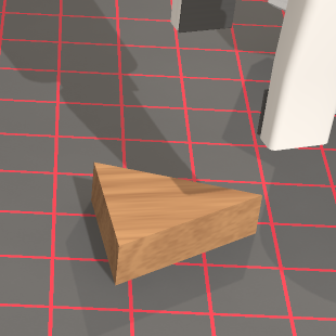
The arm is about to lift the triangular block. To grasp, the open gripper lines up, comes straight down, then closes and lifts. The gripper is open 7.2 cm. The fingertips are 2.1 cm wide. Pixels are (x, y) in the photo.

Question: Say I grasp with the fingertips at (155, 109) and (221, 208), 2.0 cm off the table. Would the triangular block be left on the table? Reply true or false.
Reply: true
